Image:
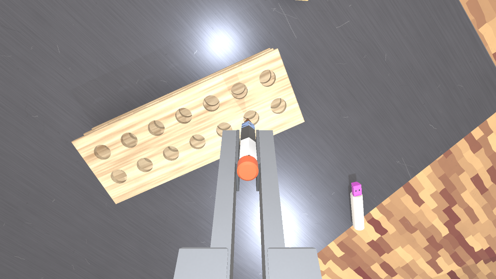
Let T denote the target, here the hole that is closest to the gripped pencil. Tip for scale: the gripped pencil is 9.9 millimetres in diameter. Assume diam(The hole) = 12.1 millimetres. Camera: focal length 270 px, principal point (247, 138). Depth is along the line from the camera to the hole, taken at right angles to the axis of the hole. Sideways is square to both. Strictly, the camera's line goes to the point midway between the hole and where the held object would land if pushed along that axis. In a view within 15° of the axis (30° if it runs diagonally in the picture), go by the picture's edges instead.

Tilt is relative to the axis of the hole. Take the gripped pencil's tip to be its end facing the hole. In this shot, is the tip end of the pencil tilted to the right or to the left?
It's tilted to the right.
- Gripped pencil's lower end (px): (247, 118)
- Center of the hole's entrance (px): (251, 118)
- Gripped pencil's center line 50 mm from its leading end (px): (247, 143)
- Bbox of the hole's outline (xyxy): [243, 110, 259, 125]
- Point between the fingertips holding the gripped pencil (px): (247, 144)
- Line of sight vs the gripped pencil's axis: 16 deg
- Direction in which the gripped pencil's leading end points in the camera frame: [0.00, -0.35, 0.94]
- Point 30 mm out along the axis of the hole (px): (256, 129)
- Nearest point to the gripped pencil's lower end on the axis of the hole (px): (251, 118)
